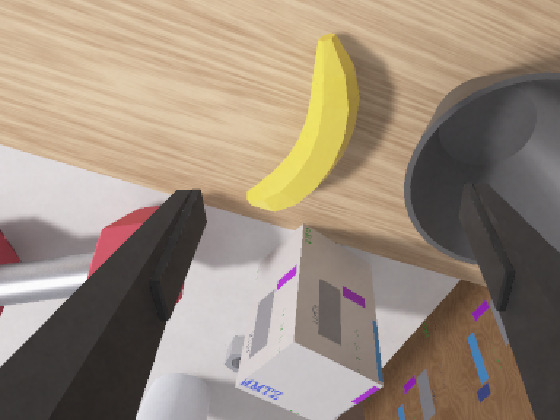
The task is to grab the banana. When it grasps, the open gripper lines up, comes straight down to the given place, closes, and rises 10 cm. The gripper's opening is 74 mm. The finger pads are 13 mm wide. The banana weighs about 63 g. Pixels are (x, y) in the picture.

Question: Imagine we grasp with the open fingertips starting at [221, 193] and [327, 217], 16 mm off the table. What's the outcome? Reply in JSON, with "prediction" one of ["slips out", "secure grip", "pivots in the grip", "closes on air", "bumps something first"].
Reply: {"prediction": "slips out"}
